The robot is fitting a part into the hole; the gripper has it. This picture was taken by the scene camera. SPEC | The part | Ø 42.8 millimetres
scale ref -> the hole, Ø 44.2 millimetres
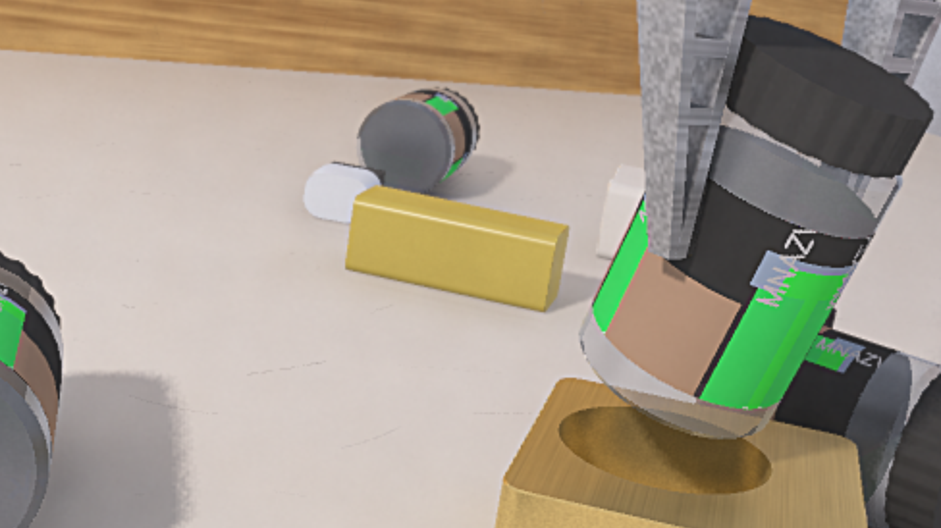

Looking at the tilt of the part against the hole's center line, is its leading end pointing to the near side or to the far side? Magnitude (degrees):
9° to the far side
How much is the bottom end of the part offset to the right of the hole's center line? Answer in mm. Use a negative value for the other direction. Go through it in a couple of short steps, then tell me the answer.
Leading end at x=671, y=378, hole at x=665, y=447
Gap along the axis ≈ 13.0 mm
Pushed straight in, it lands at x=659, y=437
Its miss has a component of 7.7 px left
Scale that way ≈ 4.89 px/mm
Offset = 7.7 / 4.89 = 1.6 mm
Answer: -1.6
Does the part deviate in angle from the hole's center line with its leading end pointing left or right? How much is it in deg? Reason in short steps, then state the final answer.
Leading end at x=671, y=378
50 mm back along its center line: x=780, y=169
If it were straight, that would be at x=719, y=140
The difference has a component of 64.5 px right
At about 5.21 px/mm, that's 64.5 / 5.21 = 12.4 mm
Its tail end leans asin(12.4 / 50) = 14° that way, so its leading end points left
Answer: 14° left
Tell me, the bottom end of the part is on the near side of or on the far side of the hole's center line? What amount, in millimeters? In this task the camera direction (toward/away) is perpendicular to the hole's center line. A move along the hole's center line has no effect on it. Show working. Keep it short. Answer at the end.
Leading end at x=671, y=378, hole at x=665, y=447
Gap along the axis ≈ 13.0 mm
Pushed straight in, it lands at x=659, y=437
Its miss has a component of 8.5 px to the far side
Scale that way ≈ 1.71 px/mm
Offset = 8.5 / 1.71 = 5.0 mm
Answer: 5.0 mm to the far side
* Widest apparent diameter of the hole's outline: 218 px
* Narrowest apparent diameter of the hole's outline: 77 px
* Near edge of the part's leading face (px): x=657, y=421
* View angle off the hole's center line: 69°
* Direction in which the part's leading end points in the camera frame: [-0.38, 0.83, 0.40]
